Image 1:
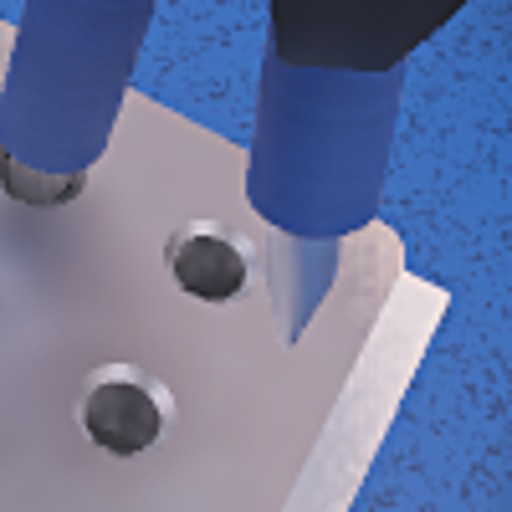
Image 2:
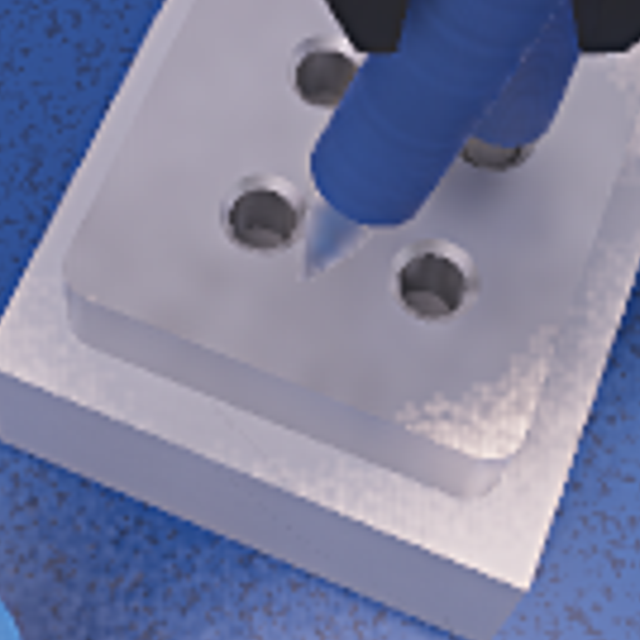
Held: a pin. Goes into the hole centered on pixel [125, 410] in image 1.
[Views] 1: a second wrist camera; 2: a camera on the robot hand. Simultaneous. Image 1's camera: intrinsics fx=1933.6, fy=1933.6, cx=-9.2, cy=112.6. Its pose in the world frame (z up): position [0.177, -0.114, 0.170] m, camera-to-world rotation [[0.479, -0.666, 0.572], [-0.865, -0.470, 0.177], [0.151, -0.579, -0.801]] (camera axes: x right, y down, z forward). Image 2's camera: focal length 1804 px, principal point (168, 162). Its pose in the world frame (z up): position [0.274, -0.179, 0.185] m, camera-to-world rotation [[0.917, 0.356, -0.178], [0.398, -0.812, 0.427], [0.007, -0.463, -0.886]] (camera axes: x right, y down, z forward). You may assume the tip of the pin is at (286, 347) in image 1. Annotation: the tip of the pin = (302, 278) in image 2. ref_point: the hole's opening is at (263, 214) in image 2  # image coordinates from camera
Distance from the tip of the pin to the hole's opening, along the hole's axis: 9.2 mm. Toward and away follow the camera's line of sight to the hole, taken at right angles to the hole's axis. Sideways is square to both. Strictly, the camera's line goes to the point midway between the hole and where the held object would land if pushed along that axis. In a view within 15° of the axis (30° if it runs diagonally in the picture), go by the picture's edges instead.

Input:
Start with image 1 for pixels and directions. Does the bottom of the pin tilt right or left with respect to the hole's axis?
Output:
right
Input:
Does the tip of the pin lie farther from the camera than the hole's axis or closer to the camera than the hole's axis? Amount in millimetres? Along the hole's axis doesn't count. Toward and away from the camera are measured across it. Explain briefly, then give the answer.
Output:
Image 1: bottom at (286, 347), hole at (125, 410)
Image 2: bottom at (302, 278), hole at (263, 214)
Let g be the gap along the axis, d the offset away from image 1's camera, and s the offset to the right in image 1
s ≈ 8.9 mm
In image 1 it looks 9.6 mm out along the axis: 0.5 g + 0.87 d - 0.05 s = 9.6
In image 2 it looks -5.1 mm out along the axis: 0.44 g - 0.22 d - 0.87 s = -5.1
Solving: g = 9.2 mm, d = 6.3 mm
Final answer: farther, 6.3 mm
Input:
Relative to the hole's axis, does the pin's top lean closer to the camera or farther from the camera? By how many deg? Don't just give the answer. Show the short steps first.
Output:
If it were straight, the pin would be seen about 34° from end-on
It's seen about 46° from end-on
Its top leans 46 - 34 = 12° farther from the camera, so its bottom points closer to the camera
Final answer: farther, 12°
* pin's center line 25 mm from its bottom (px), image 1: (330, 88)
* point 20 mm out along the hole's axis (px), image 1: (183, 282)
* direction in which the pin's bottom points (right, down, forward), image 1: [-0.03, 0.79, 0.62]
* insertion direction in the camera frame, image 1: [-0.15, 0.58, 0.80]
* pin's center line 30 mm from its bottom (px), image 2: (438, 64)
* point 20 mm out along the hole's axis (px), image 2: (276, 108)
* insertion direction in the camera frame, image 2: [-0.01, 0.46, 0.89]
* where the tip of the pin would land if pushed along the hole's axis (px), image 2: (295, 320)
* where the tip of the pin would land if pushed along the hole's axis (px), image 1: (255, 402)
